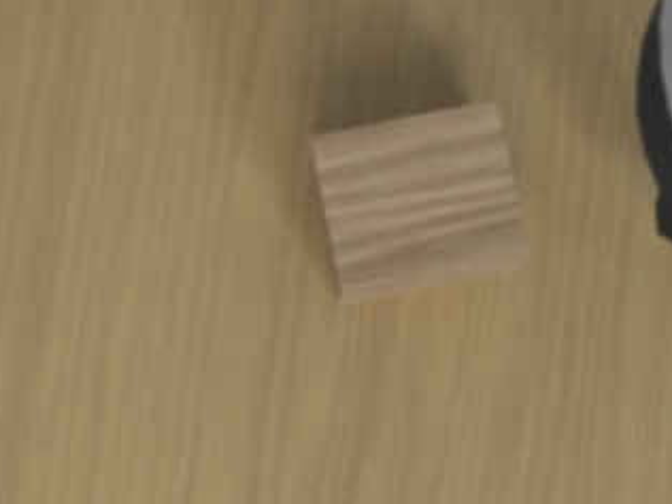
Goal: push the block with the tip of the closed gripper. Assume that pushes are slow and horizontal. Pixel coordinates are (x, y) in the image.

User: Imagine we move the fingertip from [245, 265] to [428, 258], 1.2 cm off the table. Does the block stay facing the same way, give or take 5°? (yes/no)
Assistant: no
